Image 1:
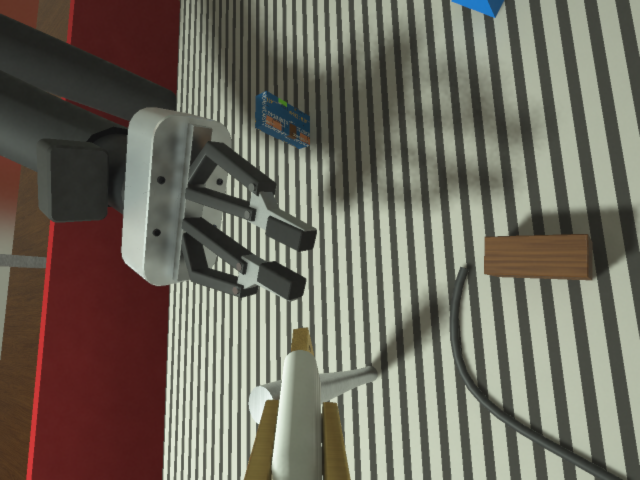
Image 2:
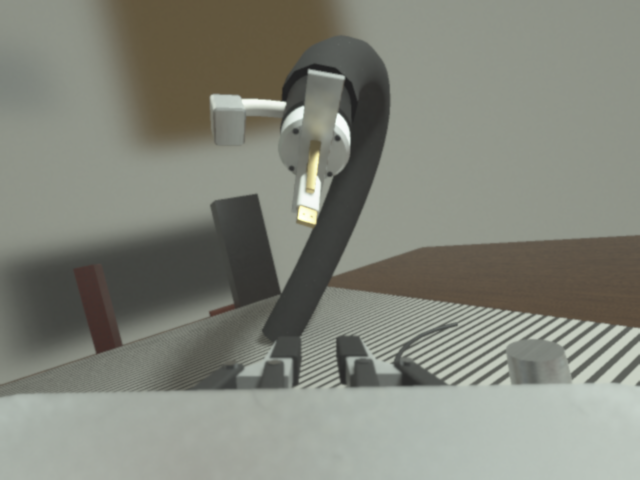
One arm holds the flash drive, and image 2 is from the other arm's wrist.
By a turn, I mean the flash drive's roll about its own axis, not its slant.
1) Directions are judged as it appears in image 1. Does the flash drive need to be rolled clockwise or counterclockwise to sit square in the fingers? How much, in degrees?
Clockwise, 13 degrees
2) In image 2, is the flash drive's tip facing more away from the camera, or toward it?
Toward
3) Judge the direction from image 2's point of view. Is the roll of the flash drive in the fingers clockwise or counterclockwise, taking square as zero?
Clockwise
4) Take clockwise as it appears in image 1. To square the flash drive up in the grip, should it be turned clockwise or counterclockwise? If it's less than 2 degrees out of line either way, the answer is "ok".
Clockwise
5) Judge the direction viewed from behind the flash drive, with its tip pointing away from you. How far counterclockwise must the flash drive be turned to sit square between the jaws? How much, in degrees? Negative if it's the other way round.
-13
